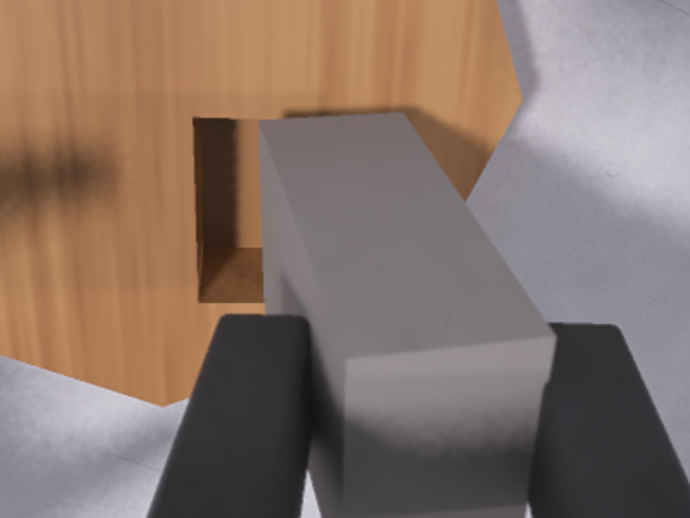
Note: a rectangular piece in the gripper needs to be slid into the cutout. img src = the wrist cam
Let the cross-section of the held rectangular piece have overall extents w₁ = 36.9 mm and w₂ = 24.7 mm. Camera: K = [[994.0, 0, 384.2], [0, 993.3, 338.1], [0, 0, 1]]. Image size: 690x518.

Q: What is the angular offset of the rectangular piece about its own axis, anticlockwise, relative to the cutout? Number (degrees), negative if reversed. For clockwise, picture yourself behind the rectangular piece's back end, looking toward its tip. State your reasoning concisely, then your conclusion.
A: Across its tip, its midline runs from (261, 220) to (397, 209)
Matched to the cutout, that would run from (261, 217) to (397, 212)
So it's rolled about 2° anticlockwise
Final answer: 2
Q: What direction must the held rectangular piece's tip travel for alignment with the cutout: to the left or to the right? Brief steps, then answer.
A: Tip at (330, 214), cutout at (263, 216)
Gap along the axis ≈ 9.7 mm
Pushed straight in, it lands at (327, 193)
Its miss has a component of 65.6 px to the right
Scale that way ≈ 5.39 px/mm
Offset = 65.6 / 5.39 = 12.2 mm
Final answer: left
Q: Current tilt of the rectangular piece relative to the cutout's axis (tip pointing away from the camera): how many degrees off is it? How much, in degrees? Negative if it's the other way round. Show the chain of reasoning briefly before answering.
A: Tip at (330, 214)
50 mm back along its center line: (402, 380)
If it were straight, that would be at (355, 364)
The difference has a component of 23.1 px further from the camera
At about 6.16 px/mm, that's 23.1 / 6.16 = 3.8 mm
Its back end leans asin(3.8 / 50) = 4° that way, so its tip points nearer to the camera
Final answer: -4
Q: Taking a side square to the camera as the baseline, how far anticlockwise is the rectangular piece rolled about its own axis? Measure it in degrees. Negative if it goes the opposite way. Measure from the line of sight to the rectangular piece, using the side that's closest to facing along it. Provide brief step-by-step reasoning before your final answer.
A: Across its tip, its midline runs from (261, 220) to (397, 209)
Square to the camera, that would run from (266, 242) to (394, 187)
So it's rolled about 21° clockwise
Final answer: -21
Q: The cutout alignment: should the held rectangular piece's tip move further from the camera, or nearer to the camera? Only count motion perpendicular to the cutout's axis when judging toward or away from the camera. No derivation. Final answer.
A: further
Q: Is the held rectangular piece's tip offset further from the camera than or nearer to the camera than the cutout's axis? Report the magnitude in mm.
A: 3.4 mm nearer
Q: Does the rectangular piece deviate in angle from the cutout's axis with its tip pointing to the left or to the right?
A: left
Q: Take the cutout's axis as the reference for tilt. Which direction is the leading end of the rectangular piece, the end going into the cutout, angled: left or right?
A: left
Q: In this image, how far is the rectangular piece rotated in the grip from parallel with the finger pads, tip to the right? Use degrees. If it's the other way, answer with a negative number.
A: -15
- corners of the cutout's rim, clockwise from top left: (192, 117), (334, 121), (326, 303), (198, 303)
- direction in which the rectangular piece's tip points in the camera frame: [-0.24, -0.56, 0.80]
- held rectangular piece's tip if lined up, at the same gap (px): (263, 237)
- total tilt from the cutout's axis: 8°
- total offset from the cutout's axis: 12.6 mm
